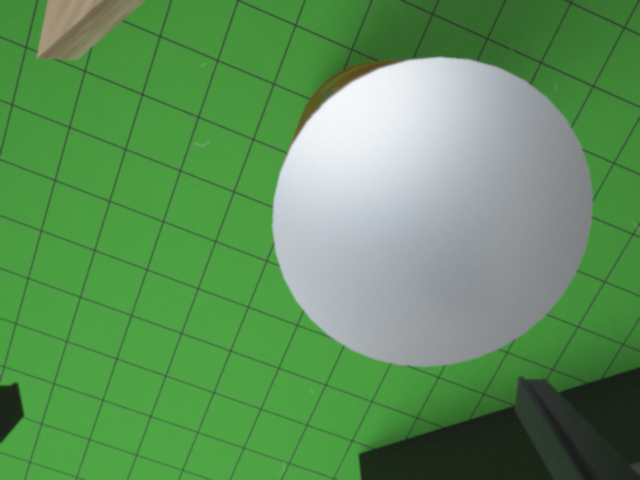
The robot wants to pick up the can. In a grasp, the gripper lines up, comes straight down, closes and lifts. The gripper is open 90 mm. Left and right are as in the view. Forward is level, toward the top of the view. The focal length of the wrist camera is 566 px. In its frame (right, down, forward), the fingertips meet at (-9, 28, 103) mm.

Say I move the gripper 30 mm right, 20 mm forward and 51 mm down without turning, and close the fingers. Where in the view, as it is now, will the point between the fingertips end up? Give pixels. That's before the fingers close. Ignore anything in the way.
(401, 218)

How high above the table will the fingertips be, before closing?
94 mm

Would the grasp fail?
No

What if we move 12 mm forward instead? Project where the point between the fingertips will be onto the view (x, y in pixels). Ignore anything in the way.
(266, 334)
